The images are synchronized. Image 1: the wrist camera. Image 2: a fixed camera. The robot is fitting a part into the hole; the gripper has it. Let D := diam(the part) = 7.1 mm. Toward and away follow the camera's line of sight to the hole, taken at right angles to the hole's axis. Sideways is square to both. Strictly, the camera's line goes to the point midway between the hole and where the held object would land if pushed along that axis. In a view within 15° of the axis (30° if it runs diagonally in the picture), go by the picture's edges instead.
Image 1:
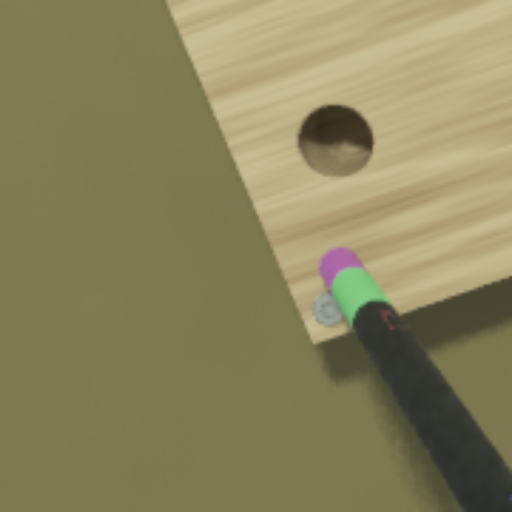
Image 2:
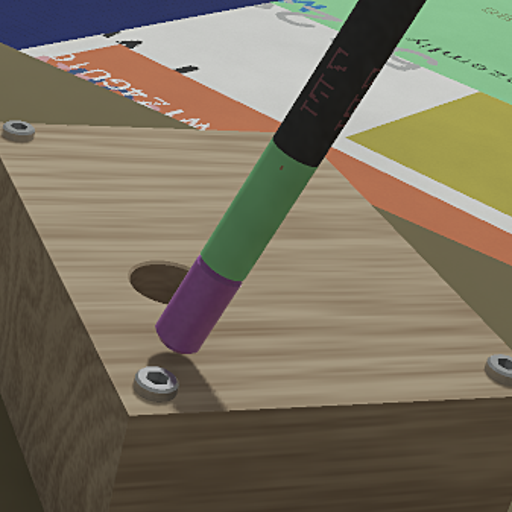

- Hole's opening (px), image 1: [335, 142]
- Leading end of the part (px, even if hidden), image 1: [338, 265]
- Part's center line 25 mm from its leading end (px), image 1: [365, 306]
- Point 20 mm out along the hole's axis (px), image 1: [318, 169]
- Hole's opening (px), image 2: [170, 282]
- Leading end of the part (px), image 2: [174, 342]
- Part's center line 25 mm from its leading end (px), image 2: [264, 200]
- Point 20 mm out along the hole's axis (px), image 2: [196, 168]
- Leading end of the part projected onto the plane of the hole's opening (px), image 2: [170, 357]
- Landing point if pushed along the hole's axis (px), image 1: [340, 261]
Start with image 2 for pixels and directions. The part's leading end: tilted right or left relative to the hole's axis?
Left
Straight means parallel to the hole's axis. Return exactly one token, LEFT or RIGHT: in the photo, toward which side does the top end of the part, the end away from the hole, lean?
RIGHT
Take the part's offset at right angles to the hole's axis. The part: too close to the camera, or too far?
Too close
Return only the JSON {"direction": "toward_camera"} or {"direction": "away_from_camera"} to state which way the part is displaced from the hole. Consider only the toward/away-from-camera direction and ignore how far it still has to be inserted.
{"direction": "toward_camera"}
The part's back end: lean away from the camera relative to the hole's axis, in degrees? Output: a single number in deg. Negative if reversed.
3
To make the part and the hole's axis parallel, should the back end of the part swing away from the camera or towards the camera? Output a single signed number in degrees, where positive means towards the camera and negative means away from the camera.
3
